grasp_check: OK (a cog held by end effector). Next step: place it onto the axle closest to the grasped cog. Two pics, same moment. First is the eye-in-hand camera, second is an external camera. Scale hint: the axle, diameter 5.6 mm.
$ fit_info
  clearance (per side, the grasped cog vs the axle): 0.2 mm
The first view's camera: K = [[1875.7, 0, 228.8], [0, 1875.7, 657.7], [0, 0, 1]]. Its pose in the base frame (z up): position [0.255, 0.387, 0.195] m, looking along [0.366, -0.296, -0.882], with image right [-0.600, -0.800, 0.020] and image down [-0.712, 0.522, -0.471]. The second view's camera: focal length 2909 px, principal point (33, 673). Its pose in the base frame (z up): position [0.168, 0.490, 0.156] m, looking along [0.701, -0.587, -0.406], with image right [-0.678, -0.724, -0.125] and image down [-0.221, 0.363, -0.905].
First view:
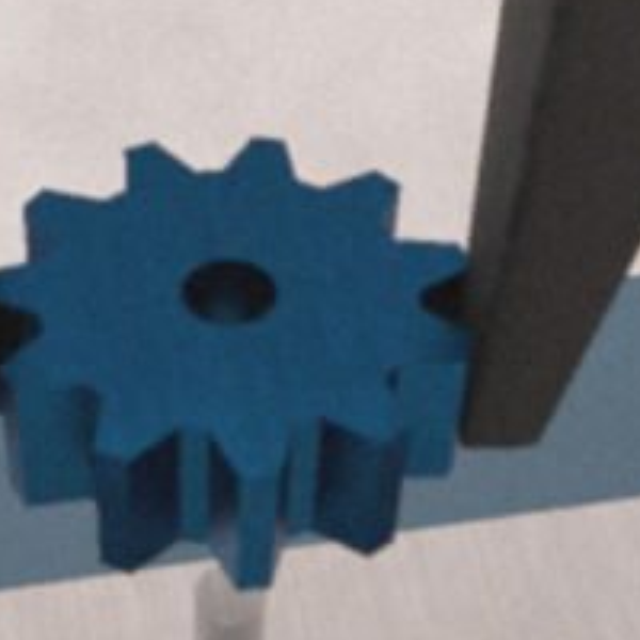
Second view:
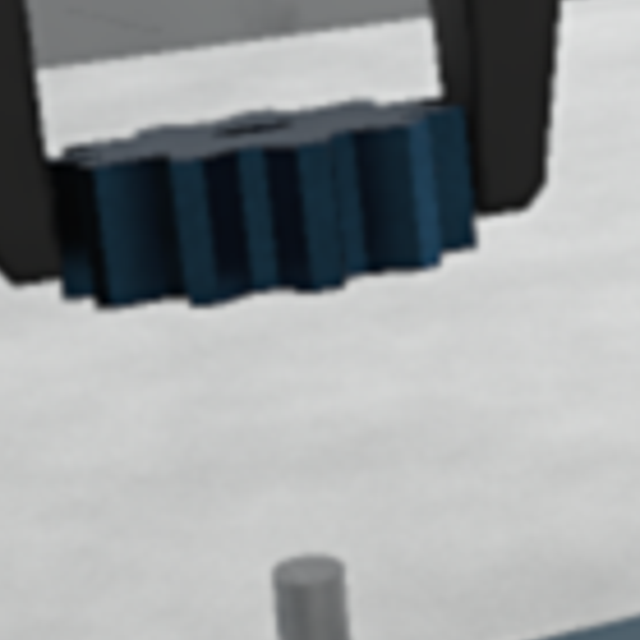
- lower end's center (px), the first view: (225, 410)
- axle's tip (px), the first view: (230, 594)
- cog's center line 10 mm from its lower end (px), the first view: (229, 294)
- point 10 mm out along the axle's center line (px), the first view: (233, 524)
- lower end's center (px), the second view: (268, 269)
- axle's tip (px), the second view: (307, 569)
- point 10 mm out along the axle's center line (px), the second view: (296, 446)
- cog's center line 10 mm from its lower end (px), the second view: (252, 132)
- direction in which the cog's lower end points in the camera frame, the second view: [0.14, 0.96, 0.26]
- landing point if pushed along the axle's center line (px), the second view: (297, 569)
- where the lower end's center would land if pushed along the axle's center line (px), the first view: (220, 592)
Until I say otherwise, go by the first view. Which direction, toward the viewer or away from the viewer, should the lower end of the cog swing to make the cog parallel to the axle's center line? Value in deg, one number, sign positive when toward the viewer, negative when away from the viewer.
-8.8
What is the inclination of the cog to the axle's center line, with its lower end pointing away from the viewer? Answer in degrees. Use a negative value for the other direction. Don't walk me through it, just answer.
-8.8
